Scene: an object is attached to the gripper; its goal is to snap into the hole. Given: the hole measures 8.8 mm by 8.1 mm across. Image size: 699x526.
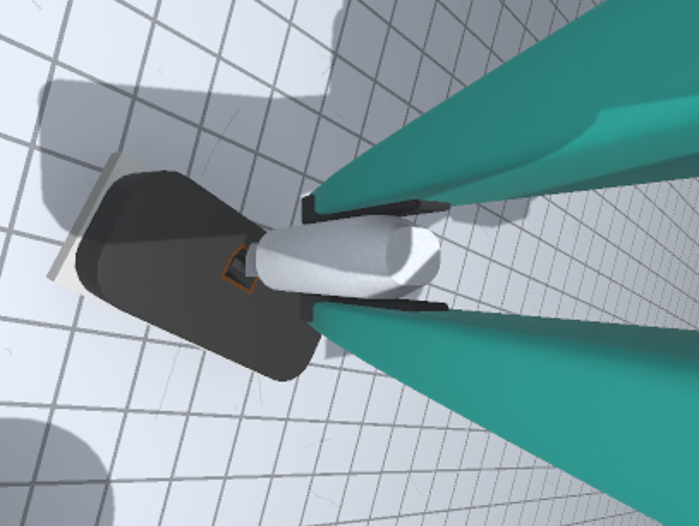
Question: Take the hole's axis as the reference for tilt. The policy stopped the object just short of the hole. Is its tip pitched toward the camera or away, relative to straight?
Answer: Its tip is pitched away from the camera.
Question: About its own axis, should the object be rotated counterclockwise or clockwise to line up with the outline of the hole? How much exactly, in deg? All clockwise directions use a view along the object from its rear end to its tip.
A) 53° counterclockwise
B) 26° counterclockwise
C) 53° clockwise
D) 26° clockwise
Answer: D
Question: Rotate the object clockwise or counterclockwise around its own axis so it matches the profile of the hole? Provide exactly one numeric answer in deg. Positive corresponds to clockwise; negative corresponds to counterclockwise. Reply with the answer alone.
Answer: 26
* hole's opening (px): (244, 268)
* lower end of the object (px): (261, 260)
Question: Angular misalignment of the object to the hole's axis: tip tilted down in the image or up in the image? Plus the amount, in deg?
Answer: down, 5°
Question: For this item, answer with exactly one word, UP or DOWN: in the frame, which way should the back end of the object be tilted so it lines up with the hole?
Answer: DOWN
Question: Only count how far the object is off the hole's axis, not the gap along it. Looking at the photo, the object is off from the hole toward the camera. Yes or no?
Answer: Yes
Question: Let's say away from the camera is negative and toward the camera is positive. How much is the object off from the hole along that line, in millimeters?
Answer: +2.5 mm
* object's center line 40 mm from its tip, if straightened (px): (415, 290)
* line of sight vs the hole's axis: 36°
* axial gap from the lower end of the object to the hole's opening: 9.2 mm
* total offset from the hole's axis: 3.6 mm
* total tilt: 13°
